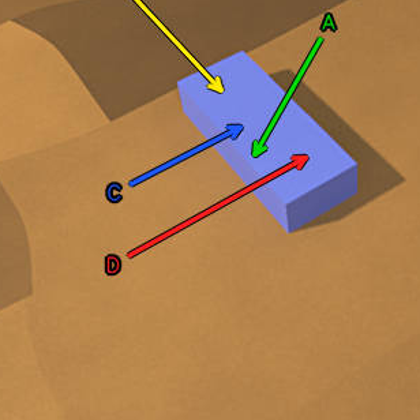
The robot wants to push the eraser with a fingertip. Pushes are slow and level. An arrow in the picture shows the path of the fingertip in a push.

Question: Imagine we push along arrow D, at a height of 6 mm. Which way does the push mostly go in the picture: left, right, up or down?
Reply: right

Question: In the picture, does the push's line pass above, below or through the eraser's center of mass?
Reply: Below it

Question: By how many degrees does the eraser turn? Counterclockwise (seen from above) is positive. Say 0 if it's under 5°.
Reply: 43
